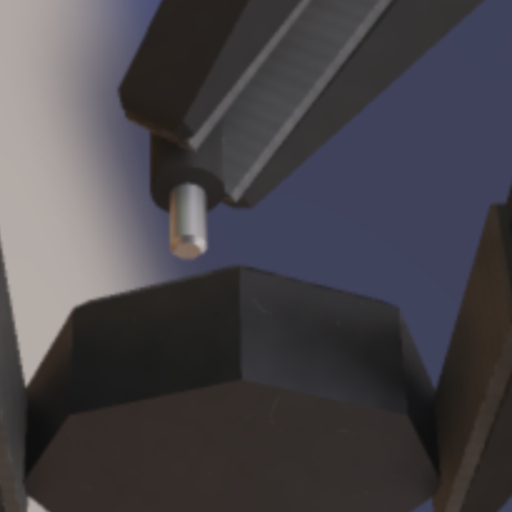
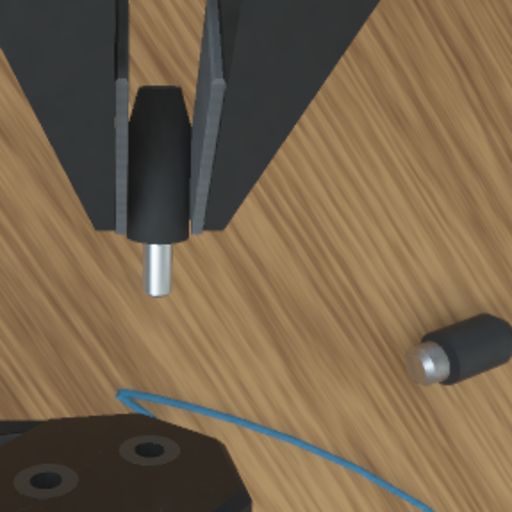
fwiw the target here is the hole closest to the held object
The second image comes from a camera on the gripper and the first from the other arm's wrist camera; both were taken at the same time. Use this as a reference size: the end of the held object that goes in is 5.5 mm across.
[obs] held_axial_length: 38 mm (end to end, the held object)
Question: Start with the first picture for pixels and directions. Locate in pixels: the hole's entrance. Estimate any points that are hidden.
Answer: [206, 416]
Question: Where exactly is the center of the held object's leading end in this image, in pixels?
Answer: [188, 251]
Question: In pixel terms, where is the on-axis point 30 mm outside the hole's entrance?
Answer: [204, 235]
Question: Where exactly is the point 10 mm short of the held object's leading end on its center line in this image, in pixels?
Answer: [187, 197]
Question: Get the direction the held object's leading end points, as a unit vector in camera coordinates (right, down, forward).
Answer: [0.01, 0.91, -0.41]
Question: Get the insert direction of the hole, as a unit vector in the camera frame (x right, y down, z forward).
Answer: [0.00, 0.92, -0.39]
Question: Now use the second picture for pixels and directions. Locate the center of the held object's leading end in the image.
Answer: [157, 294]
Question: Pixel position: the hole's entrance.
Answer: [149, 450]
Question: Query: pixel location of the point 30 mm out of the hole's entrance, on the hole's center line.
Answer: [148, 299]
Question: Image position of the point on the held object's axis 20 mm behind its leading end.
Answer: [158, 187]
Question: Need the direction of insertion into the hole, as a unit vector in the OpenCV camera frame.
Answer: [0.02, 0.96, 0.28]
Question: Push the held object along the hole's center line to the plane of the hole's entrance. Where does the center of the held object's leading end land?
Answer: [157, 440]
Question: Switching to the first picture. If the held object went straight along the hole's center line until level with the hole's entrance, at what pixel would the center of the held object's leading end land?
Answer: [188, 428]
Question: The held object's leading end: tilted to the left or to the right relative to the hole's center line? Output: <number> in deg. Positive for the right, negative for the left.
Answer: 0.4
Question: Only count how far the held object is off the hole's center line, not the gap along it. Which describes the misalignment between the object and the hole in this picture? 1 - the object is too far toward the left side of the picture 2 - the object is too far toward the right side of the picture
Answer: 1
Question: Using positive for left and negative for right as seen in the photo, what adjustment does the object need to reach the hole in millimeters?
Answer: -2.5 mm
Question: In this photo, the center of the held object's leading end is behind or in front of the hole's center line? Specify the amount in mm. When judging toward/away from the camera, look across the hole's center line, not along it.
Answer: 3.2 mm behind
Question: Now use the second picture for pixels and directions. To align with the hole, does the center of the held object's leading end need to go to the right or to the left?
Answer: left
